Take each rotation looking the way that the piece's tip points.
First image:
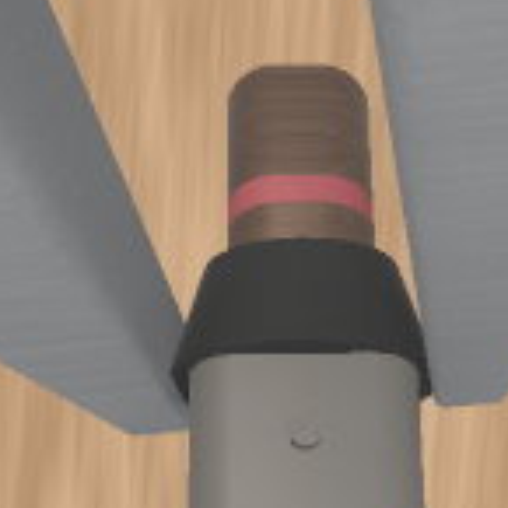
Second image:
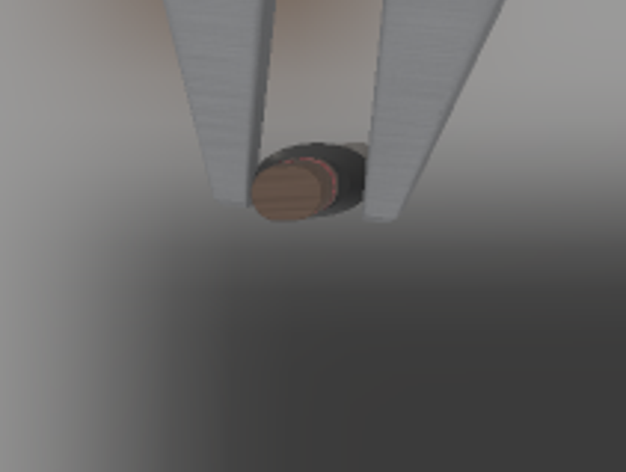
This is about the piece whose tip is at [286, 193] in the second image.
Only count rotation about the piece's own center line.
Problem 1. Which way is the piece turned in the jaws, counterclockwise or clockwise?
clockwise
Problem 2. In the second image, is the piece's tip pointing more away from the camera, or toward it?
toward
